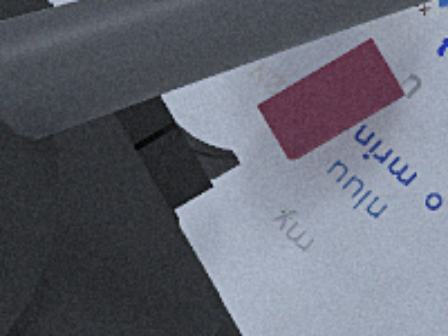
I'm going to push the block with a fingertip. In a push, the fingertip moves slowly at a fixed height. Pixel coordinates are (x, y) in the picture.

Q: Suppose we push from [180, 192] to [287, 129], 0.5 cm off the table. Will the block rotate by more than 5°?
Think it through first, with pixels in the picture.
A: In the picture, it goes mostly right.
The center of mass is at [333, 100].
The push's line passes through the center of mass.
Pushing right, through the center of mass, slides it with almost no turn.
Answer: No.
